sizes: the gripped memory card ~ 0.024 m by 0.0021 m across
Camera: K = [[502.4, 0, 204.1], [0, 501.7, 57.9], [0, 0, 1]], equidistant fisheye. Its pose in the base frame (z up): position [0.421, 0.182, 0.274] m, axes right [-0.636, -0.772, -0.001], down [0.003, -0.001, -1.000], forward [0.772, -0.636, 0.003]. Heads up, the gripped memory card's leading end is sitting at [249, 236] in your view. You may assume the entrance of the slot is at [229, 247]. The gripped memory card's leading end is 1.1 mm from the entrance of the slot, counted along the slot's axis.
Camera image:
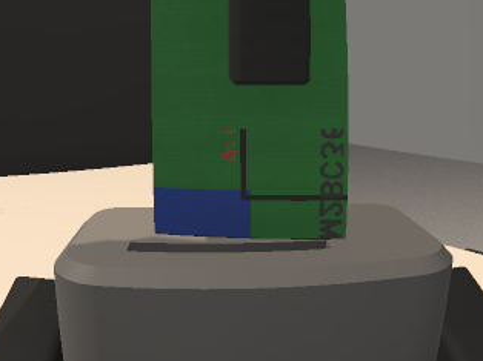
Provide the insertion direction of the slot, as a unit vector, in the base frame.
[0.00, 0.00, -1.00]
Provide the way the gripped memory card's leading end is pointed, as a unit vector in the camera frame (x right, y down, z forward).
[0.01, 1.00, -0.05]
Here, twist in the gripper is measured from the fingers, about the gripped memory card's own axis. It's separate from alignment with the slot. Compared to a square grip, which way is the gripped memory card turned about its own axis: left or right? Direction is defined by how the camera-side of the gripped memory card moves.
left
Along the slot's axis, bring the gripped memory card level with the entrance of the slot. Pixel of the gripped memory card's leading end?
[249, 244]
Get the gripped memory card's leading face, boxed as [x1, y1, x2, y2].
[154, 229, 345, 239]
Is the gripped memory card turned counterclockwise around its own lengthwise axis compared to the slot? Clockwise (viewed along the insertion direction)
no
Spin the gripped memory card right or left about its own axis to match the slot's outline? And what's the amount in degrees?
right, 11 degrees
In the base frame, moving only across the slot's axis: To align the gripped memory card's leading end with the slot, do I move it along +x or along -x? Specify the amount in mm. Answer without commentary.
+x, 1 mm
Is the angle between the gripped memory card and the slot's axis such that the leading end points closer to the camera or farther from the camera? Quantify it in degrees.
closer, 2 degrees
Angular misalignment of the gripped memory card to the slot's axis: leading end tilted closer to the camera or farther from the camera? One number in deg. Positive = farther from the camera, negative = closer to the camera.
-2
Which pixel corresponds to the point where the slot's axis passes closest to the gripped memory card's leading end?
[229, 239]
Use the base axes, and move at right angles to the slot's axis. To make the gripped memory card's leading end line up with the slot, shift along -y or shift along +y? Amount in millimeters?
+y, 3 mm
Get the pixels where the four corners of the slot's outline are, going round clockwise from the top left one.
[130, 242], [326, 239], [332, 248], [126, 251]
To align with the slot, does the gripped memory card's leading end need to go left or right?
left
